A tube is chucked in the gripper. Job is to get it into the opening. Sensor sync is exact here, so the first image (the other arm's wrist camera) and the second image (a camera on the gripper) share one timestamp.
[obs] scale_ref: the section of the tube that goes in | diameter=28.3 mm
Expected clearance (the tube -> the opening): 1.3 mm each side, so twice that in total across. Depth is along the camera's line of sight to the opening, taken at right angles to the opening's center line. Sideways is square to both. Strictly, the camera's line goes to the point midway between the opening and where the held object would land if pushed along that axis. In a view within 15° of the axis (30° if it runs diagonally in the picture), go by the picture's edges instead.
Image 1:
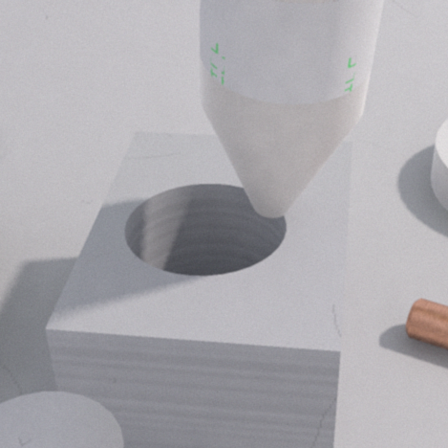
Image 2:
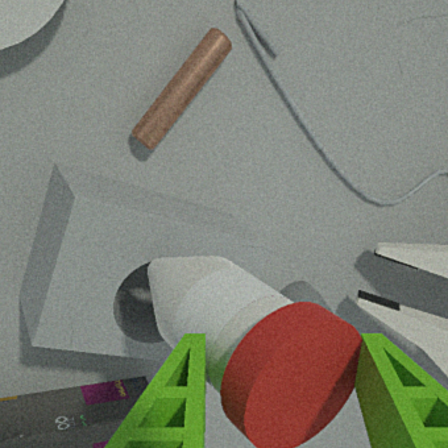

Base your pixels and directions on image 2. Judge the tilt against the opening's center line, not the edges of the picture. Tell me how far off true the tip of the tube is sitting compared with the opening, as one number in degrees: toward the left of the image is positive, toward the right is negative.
9°

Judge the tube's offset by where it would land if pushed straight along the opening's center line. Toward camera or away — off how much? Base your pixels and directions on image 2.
12.1 mm toward the camera.

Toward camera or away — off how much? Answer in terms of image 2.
12.1 mm toward the camera.

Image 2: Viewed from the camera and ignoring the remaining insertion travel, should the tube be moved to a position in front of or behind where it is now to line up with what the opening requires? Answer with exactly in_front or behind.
behind
